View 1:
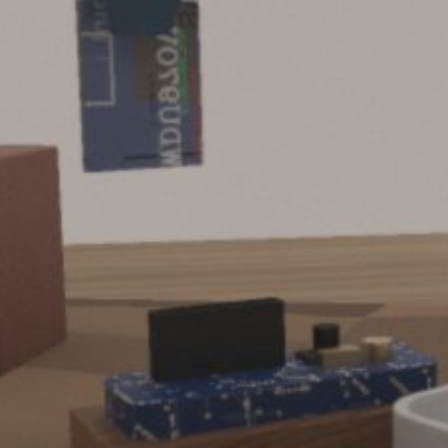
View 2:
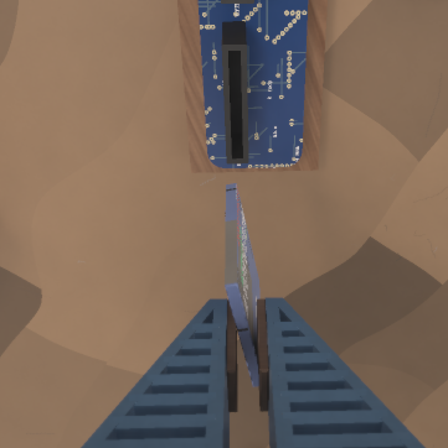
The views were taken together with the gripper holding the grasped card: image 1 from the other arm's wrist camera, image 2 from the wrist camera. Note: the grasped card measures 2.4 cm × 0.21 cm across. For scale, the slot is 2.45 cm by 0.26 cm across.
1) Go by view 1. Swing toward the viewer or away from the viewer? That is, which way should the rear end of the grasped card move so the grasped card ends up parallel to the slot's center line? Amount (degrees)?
0 degrees
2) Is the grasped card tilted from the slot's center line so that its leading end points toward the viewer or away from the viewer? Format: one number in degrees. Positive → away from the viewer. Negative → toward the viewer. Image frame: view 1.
0
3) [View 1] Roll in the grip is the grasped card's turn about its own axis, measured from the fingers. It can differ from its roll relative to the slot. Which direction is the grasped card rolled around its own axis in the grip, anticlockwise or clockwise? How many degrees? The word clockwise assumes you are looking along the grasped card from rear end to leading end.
anticlockwise, 10 degrees
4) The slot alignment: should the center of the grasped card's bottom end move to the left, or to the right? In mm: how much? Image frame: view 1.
right, 13 mm
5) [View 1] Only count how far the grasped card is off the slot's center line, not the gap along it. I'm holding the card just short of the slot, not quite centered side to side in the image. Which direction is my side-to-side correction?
Rightward.
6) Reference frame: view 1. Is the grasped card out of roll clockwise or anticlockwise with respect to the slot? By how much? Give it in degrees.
anticlockwise, 10 degrees
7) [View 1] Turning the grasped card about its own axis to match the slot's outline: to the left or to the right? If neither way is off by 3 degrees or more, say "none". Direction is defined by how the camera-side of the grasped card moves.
left
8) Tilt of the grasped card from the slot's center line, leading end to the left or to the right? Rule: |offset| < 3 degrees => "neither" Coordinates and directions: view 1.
neither
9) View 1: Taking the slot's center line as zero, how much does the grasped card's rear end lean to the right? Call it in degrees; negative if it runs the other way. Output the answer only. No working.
0
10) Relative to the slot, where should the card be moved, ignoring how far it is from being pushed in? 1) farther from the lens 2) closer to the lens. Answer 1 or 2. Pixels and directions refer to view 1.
1
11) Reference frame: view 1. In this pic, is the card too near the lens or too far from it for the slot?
Too near
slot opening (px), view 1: (217, 305)
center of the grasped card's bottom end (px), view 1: (144, 168)
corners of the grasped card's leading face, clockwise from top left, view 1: (83, 172), (198, 164), (203, 165), (87, 173)
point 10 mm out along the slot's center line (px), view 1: (215, 256)
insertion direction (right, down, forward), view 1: [-0.01, 0.99, 0.17]
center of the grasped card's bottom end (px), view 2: (243, 234)
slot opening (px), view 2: (236, 107)
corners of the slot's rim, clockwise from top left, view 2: (228, 51), (240, 50), (243, 158), (231, 158)
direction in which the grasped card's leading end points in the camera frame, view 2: [-0.02, -0.69, 0.72]
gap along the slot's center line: 29 mm
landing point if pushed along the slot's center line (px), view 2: (241, 165)
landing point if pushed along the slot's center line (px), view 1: (150, 313)
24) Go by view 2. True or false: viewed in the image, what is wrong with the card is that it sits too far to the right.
True
